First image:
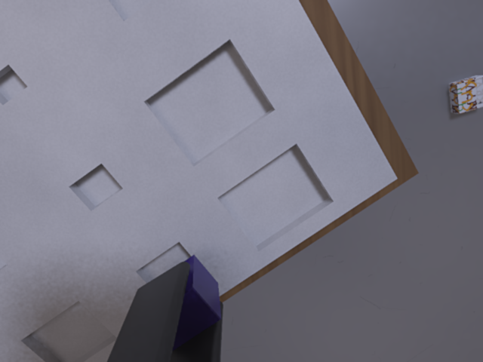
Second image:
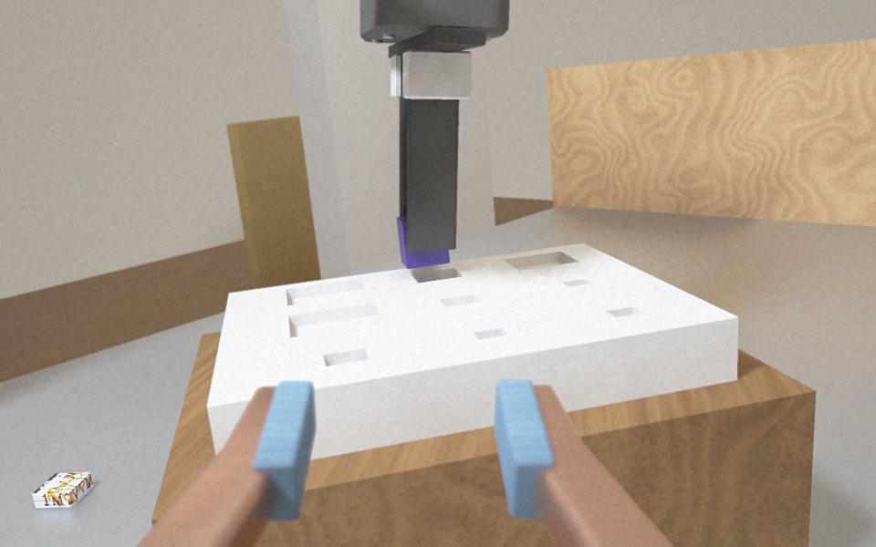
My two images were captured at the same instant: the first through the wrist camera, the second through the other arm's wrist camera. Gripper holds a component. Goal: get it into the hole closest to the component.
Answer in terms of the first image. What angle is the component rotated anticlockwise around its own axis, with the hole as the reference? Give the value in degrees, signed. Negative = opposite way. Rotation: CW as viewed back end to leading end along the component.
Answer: 0
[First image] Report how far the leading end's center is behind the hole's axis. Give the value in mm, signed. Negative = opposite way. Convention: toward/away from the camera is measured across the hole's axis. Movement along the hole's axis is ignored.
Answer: 1
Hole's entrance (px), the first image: (170,271)
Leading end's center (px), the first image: (185,282)
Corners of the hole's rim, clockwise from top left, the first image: (135,271), (179,241), (204,271), (162,300)
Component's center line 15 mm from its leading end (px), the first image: (183,307)
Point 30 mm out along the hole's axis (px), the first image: (161,321)
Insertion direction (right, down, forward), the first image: [-0.10, -0.28, 0.96]
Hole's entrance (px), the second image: (436,275)
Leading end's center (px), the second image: (425,262)
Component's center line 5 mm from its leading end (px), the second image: (424,252)
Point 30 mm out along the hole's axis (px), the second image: (430,212)
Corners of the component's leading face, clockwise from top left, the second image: (401,262), (442,256), (450,263), (407,269)
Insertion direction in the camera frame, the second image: [0.09, 0.96, 0.26]
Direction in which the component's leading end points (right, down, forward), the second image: [0.09, 0.96, 0.25]
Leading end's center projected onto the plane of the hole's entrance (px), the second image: (426,274)
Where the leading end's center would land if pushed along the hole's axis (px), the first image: (185,275)
